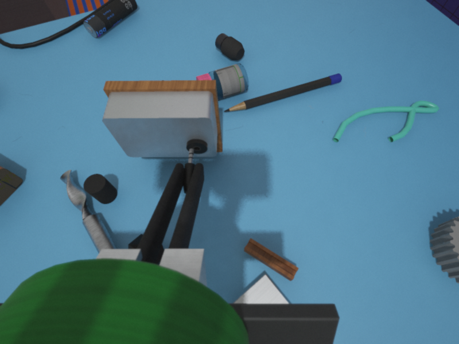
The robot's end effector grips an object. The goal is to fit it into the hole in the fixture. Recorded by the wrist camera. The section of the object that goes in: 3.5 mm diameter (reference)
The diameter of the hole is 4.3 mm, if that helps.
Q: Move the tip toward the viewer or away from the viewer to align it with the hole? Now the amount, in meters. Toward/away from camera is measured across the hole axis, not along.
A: Toward, 0.0014 m
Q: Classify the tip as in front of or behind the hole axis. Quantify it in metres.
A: Behind, 0.0014 m
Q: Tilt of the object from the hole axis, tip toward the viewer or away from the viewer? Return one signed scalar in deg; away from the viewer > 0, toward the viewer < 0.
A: 0
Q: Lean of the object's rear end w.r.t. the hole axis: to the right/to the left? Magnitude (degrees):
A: 0°
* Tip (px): (191, 149)
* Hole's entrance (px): (196, 148)
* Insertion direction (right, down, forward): [0.00, -0.89, 0.46]
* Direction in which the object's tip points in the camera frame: [0.00, -0.89, 0.46]
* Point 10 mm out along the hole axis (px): (195, 160)
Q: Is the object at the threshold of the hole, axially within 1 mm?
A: Yes
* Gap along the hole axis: 0.0002 m
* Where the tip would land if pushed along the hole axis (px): (191, 149)
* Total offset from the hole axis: 0.0040 m
